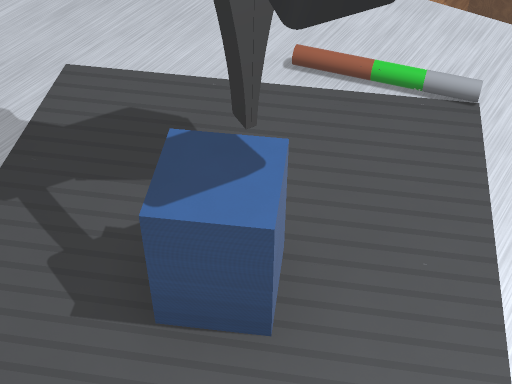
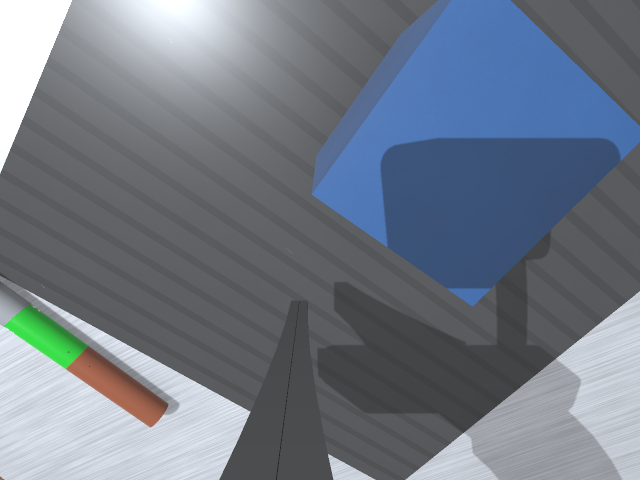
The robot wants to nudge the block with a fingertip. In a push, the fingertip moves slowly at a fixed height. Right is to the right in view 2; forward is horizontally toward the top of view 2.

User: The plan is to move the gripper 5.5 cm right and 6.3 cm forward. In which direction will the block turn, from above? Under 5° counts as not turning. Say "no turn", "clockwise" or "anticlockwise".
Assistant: anticlockwise

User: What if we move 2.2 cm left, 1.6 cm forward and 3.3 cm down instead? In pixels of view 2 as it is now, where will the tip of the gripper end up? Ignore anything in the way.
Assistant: [259, 251]
